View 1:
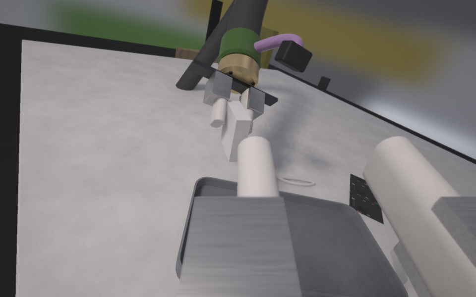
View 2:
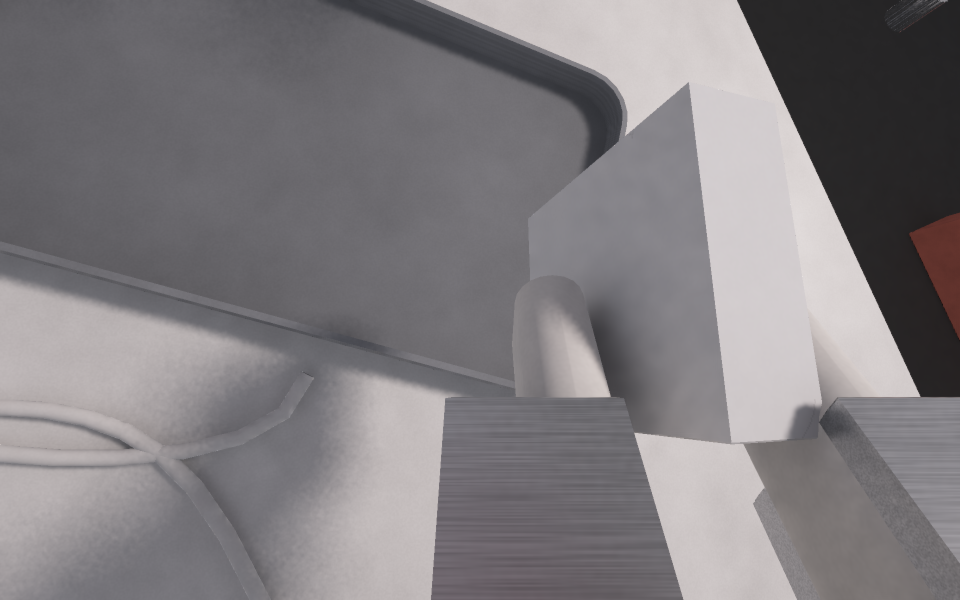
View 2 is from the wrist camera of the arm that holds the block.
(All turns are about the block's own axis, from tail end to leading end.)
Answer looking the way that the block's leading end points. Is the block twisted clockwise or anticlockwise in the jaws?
clockwise
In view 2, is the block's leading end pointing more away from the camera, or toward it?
away
